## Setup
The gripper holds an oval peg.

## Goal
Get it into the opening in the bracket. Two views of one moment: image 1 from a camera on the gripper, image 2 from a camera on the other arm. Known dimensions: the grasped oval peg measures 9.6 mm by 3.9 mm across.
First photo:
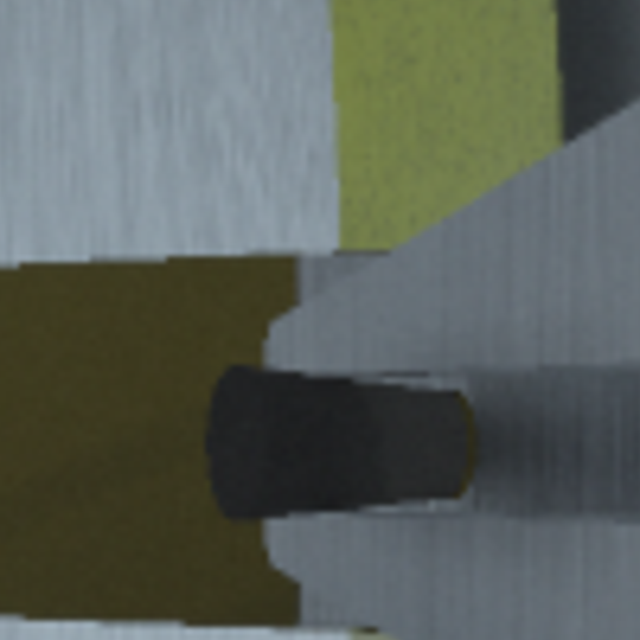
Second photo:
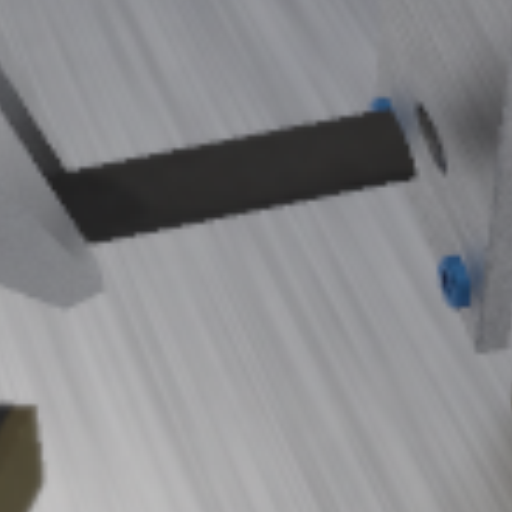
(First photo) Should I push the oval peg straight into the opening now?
Yes. It's lined up and straight, so guide it straight in.
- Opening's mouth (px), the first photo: [454, 445]
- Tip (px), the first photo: [446, 444]
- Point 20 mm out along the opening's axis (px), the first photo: [399, 444]
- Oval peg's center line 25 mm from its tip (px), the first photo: [373, 444]
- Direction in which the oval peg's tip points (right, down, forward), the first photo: [0.42, 0.00, 0.91]
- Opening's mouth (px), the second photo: [430, 137]
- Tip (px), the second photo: [401, 143]
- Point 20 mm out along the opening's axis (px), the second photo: [238, 175]
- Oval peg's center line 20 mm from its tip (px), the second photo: [207, 181]
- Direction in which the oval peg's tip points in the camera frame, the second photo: [0.96, -0.19, 0.21]
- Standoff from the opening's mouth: 3.1 mm
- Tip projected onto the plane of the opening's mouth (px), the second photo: [430, 137]
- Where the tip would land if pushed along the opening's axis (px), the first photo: [454, 444]
